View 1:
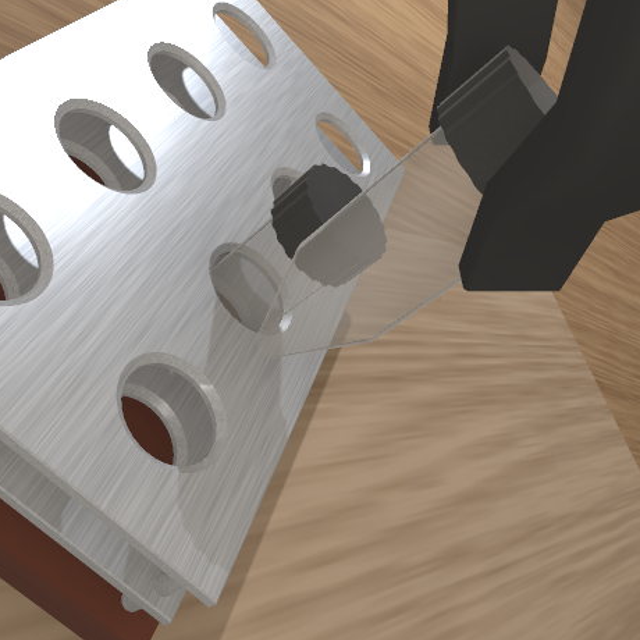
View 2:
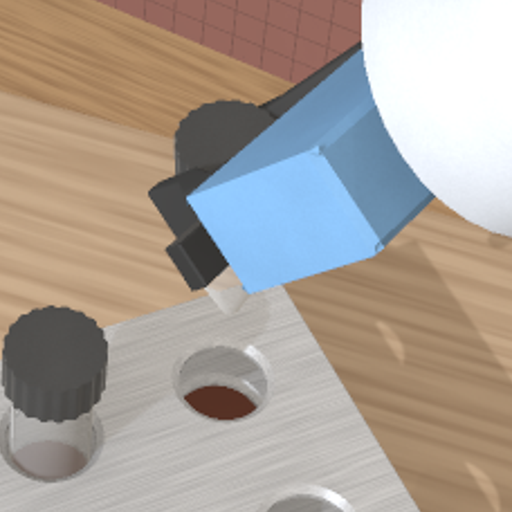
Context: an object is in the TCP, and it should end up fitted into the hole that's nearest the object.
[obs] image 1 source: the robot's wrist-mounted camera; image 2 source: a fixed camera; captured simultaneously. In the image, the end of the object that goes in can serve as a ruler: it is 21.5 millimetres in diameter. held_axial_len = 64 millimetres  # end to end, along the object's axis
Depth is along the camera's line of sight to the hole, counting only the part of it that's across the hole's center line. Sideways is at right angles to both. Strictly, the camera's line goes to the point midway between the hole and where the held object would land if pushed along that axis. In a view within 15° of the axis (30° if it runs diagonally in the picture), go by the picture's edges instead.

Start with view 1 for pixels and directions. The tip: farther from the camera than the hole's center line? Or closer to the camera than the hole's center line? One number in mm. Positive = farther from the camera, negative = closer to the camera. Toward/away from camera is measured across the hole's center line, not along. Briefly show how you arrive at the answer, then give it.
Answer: View 1: tip at (266, 346), hole at (174, 410)
View 2: tip at (230, 305), hole at (223, 379)
Let g be the gap along the axis, d the offset away from view 1's camera, and s the offset downward in view 1
s ≈ 0.1 mm
In view 1 it looks 21.1 mm out along the axis: 0.68 g + 0.73 d = 21.1
In view 2 it looks -0.6 mm across the axis (right is positive): -0.97 d - 0.25 s = -0.6
Solving: g = 30.4 mm, d = 0.6 mm
Answer: 0.6

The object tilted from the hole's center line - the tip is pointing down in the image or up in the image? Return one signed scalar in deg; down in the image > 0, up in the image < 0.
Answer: 1

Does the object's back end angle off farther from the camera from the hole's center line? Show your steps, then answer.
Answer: If it were straight, the object would be seen about 52° from end-on
It's seen about 57° from end-on
Its back end leans 57 - 52 = 5° farther from the camera, so its tip points closer to the camera
Answer: yes

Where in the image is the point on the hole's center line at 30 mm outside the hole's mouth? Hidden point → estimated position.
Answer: (264, 346)

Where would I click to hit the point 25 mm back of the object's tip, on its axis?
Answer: (363, 272)

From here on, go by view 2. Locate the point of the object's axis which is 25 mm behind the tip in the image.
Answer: (229, 244)

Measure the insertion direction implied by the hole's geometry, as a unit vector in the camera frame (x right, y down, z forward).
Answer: [-0.06, 0.81, 0.58]

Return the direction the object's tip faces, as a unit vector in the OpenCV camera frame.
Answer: [0.03, 0.79, 0.61]

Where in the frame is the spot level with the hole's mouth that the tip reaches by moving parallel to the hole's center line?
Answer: (221, 378)

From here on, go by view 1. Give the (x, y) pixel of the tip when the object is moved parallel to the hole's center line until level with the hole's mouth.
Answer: (176, 410)
